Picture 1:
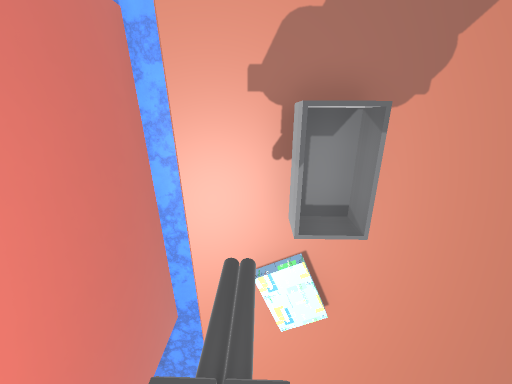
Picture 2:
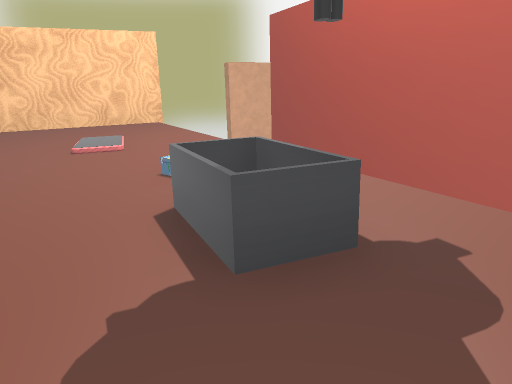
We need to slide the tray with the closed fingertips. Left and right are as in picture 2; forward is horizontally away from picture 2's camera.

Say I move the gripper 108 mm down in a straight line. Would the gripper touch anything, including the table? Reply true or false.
false
